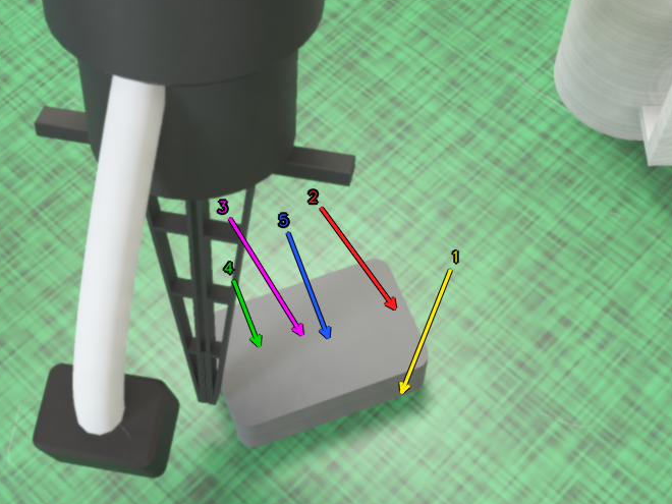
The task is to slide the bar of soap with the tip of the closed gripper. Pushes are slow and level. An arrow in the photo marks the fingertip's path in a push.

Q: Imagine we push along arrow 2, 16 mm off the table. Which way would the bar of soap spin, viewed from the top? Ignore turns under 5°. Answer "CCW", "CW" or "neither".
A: CW
